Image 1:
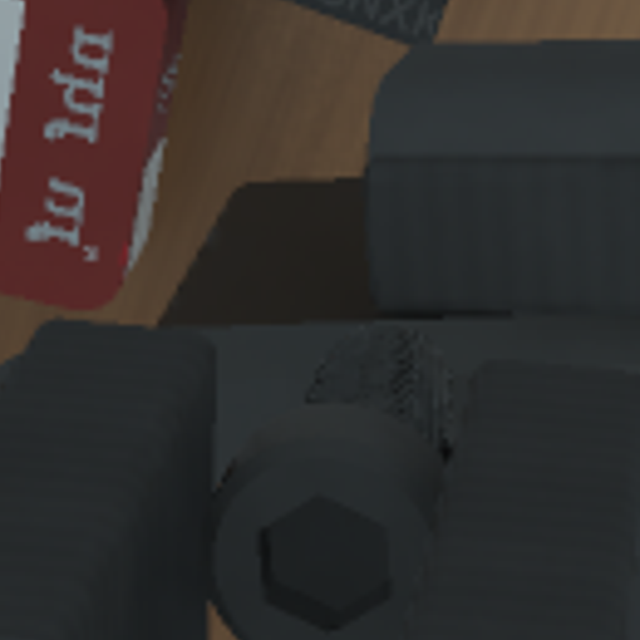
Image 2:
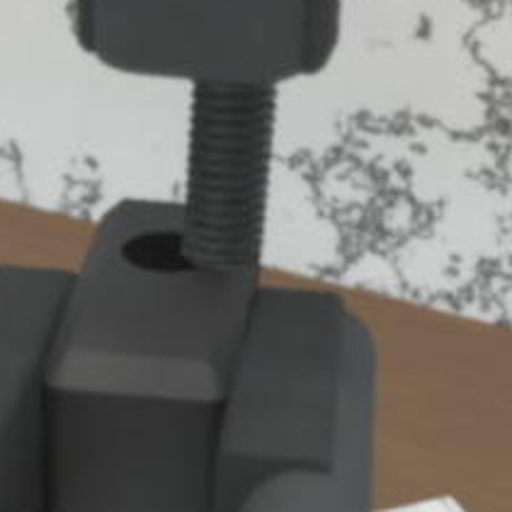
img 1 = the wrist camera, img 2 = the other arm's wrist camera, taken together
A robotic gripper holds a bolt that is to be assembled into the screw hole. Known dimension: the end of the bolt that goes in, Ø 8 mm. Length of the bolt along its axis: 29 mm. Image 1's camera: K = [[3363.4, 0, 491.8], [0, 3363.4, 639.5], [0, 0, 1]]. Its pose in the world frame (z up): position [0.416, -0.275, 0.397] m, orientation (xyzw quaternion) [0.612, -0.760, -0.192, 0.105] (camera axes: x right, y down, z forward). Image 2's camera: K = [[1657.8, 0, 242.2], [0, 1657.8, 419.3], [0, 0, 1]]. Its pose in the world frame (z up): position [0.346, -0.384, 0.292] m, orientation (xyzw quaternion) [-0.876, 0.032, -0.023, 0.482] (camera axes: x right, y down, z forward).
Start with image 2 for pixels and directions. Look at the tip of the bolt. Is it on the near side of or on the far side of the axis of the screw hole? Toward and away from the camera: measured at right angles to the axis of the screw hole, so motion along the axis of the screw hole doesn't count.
near side

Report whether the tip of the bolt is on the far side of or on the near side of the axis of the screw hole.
near side

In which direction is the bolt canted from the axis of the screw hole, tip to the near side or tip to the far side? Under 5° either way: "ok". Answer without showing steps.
ok

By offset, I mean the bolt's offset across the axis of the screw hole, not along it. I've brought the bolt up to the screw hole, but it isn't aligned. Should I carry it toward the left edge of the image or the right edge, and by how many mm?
The left edge, 5.3 mm

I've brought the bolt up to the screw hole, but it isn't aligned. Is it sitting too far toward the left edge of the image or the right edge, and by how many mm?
The right edge, 5.3 mm

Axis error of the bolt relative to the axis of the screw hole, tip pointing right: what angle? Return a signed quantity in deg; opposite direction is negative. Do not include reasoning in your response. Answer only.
-2
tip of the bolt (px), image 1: [385, 389]
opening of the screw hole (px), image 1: [382, 476]
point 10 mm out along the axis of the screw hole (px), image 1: [361, 540]
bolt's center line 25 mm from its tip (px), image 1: [334, 537]
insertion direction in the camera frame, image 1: [0.08, -0.39, 0.92]
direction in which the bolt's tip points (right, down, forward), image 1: [0.07, -0.36, 0.93]
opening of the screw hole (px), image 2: [167, 251]
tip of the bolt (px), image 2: [222, 254]
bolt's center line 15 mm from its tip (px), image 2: [233, 107]
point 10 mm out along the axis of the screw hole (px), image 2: [169, 155]
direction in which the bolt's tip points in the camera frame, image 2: [-0.07, 0.83, 0.55]
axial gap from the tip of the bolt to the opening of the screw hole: 0.5 mm
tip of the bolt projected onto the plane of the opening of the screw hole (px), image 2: [221, 259]
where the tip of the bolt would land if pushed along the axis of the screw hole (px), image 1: [386, 386]

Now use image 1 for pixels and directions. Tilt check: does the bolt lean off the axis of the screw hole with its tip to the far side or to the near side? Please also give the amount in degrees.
far side, 2°

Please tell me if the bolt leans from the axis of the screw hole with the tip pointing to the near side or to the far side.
far side
